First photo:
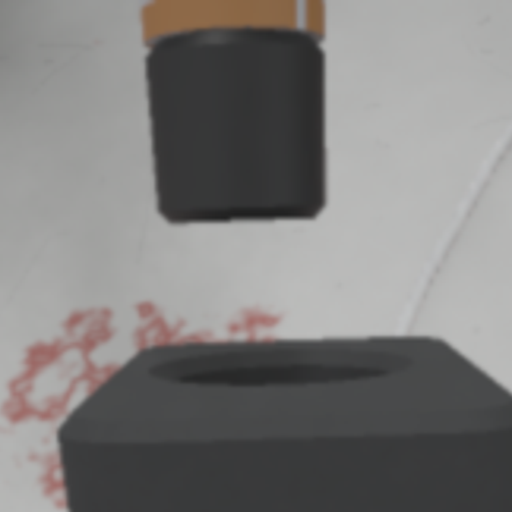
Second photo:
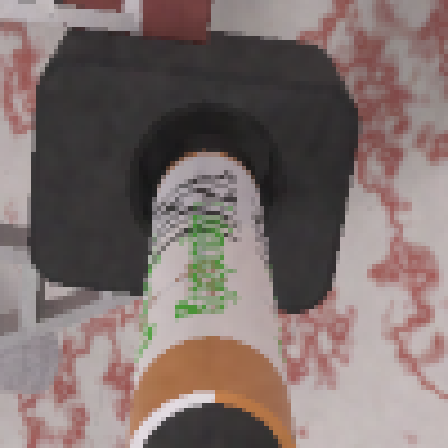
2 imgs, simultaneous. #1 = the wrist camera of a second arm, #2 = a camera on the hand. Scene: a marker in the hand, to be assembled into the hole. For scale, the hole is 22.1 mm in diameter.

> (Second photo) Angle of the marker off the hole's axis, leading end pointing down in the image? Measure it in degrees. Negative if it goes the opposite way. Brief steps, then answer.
Leading end at (207, 184)
50 mm back along its center line: (208, 285)
If it were straight, that would be at (208, 285)
The difference has a component of 0.0 px down in the image
At about 8.5 px/mm, that's 0.0 / 8.5 = 0.0 mm
Its back end leans asin(0.0 / 50) = 0° that way
=> 0
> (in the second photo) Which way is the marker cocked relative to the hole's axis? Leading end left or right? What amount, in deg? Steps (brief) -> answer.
Leading end at (207, 184)
50 mm back along its center line: (208, 285)
If it were straight, that would be at (208, 285)
The difference has a component of 0.0 px right
At about 8.53 px/mm, that's 0.0 / 8.53 = 0.0 mm
Its back end leans asin(0.0 / 50) = 0° that way
=> 0°
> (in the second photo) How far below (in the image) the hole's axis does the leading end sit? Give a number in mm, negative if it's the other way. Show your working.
Leading end at (207, 184), hole at (206, 186)
Gap along the axis ≈ 11.9 mm
Pushed straight in, it lands at (206, 166)
Its miss has a component of 19.8 px up in the image
Scale that way ≈ 6.64 px/mm
Offset = 19.8 / 6.64 = 3.0 mm
=> -3.0
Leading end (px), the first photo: (242, 221)
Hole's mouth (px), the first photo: (280, 364)
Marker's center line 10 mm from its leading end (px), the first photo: (236, 83)
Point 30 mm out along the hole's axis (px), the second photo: (207, 237)
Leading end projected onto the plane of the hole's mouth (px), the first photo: (249, 366)
